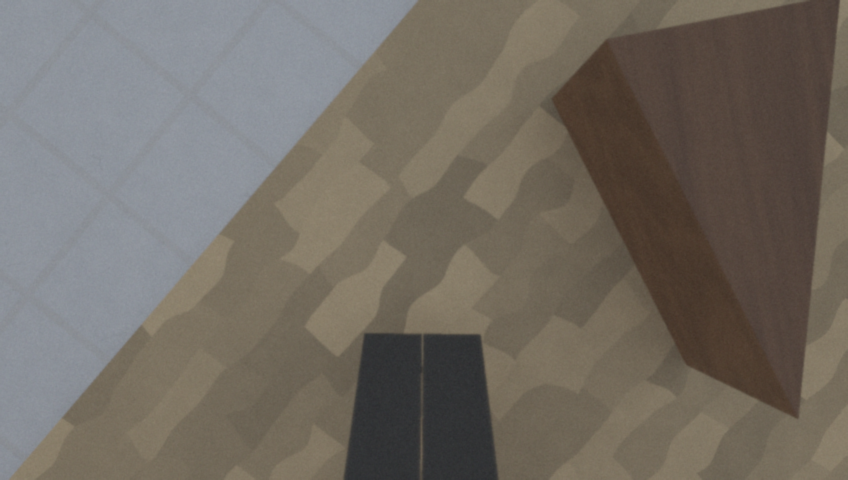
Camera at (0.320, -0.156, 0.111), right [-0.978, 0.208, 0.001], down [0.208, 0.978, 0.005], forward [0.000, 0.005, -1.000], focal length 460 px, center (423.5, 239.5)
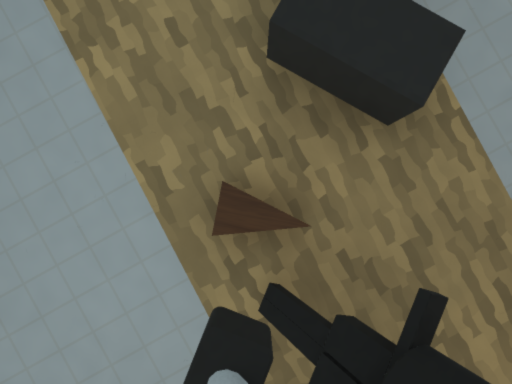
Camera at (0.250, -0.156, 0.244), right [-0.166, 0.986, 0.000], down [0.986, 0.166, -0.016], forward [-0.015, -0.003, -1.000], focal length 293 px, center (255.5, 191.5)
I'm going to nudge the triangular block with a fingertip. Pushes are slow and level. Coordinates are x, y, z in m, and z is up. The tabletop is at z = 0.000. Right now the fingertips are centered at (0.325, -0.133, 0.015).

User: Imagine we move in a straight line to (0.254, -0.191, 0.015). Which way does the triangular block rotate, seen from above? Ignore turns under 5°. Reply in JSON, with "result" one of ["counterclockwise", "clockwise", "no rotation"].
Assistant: {"result": "clockwise"}

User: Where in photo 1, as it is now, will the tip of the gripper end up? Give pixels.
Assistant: (699, 7)

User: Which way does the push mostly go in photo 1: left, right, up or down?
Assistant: up

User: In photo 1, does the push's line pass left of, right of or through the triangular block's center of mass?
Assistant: Left of it
